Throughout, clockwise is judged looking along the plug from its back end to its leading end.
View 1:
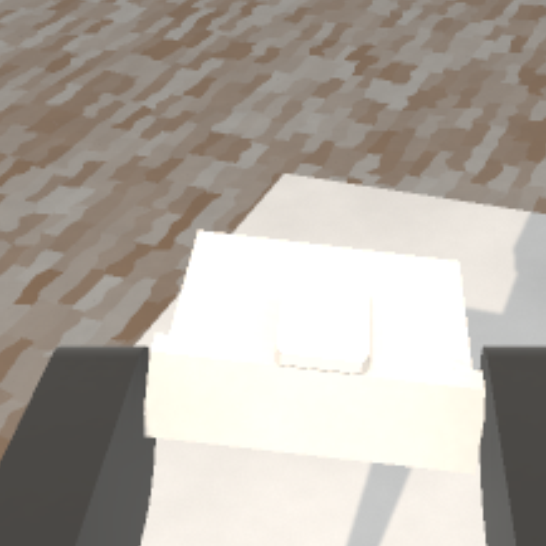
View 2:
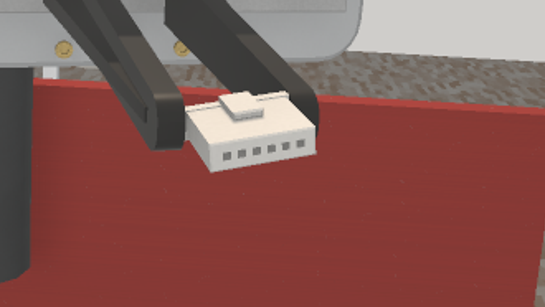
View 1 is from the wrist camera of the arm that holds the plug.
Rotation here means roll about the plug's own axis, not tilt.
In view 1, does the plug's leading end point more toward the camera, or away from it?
Away
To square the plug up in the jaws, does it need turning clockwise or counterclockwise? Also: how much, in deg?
Counterclockwise, 7.4°
